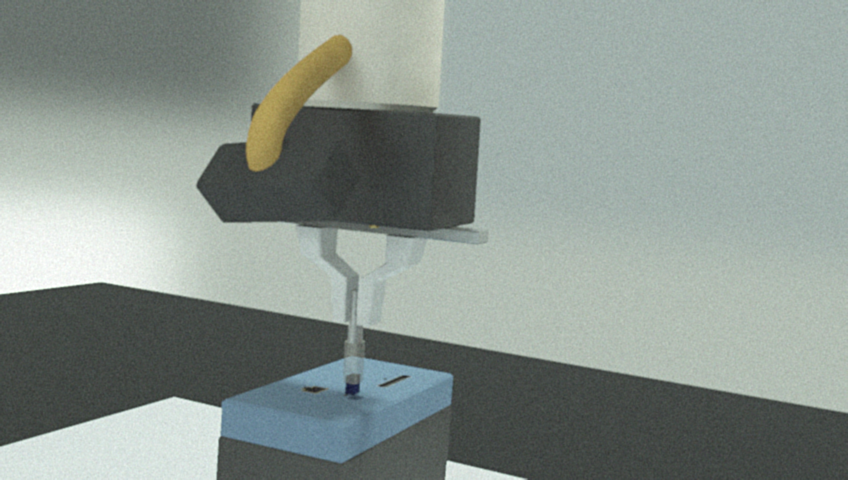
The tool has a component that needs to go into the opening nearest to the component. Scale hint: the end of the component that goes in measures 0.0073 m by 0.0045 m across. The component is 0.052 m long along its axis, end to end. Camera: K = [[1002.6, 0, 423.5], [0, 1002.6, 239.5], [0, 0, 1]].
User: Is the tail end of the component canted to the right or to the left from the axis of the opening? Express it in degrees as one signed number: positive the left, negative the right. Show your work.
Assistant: Leading end at (352, 393)
50 mm back along its center line: (357, 293)
If it were straight, that would be at (359, 293)
The difference has a component of 2.3 px to the left
At about 2.04 px/mm, that's 2.3 / 2.04 = 1.1 mm
Its tail end leans asin(1.1 / 50) = 1° that way, so its leading end points to the right
Final answer: 1

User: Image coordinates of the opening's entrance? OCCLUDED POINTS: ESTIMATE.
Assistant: (355, 397)

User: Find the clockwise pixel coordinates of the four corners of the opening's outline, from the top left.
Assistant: (346, 398), (354, 395), (364, 396), (356, 400)

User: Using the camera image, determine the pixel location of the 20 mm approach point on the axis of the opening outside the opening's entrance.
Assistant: (358, 357)

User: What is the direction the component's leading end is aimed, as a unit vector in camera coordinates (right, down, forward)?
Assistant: [-0.06, 0.99, 0.11]

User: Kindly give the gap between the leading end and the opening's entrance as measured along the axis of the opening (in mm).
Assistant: 0.9 mm

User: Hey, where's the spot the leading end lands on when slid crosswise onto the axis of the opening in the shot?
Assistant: (355, 395)

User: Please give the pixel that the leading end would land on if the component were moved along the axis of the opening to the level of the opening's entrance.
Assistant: (352, 394)
